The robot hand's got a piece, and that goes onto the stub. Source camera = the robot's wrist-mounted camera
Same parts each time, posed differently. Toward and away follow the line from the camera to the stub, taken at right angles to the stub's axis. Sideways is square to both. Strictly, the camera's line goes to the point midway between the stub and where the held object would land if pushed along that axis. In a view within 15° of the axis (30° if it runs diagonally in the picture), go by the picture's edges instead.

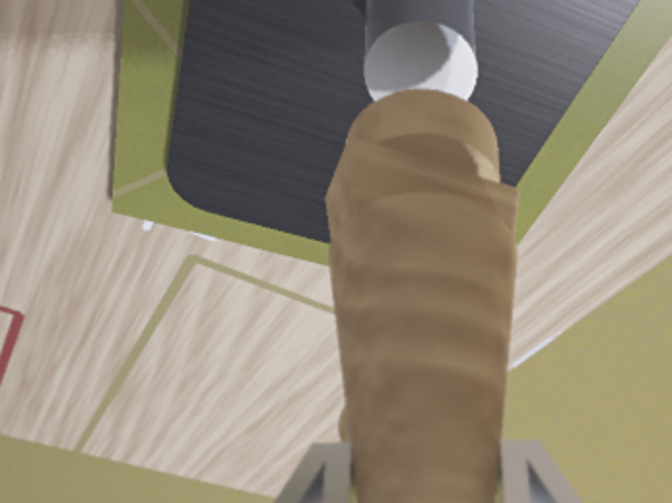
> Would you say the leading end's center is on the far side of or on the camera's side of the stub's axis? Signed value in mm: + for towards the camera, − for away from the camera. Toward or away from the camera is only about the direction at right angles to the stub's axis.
0.0
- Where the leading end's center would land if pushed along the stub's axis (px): [420, 74]

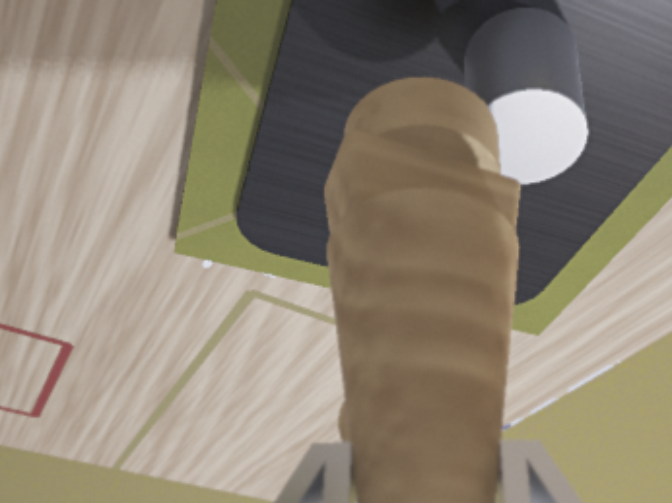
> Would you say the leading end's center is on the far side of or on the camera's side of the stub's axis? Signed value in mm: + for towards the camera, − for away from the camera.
3.7
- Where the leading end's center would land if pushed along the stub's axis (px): [421, 129]

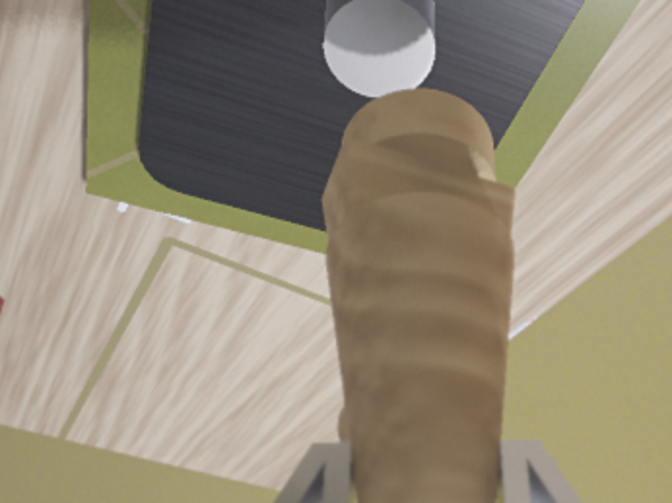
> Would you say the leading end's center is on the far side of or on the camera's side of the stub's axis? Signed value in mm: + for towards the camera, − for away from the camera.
-0.1
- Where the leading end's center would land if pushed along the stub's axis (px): [416, 51]

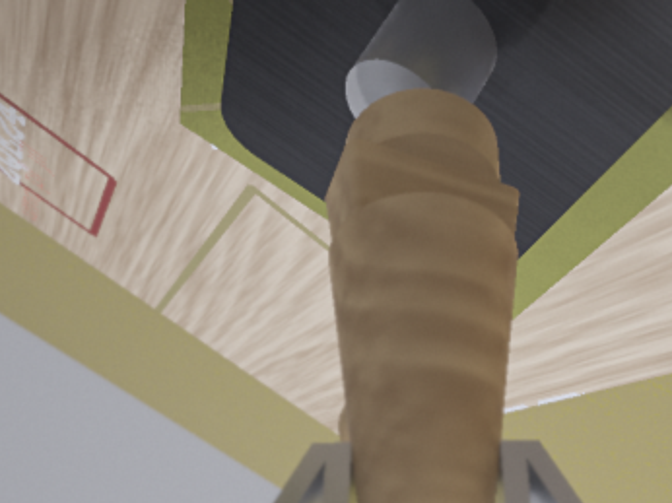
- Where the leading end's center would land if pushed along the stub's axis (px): [436, 128]

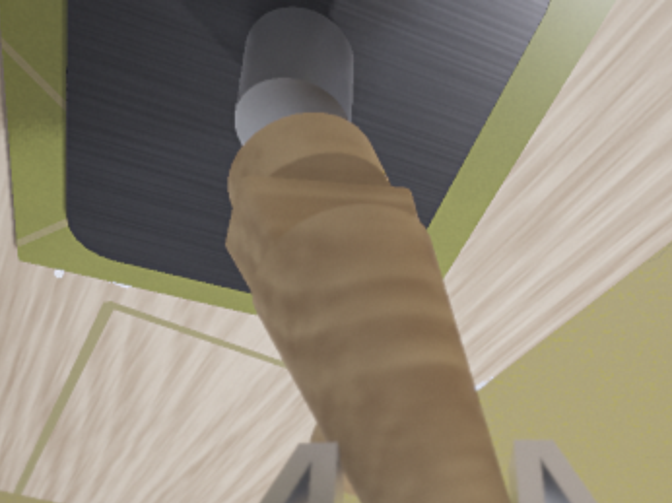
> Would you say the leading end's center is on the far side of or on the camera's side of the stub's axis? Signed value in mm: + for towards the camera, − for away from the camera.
0.6
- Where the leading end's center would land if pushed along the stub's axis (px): [307, 129]
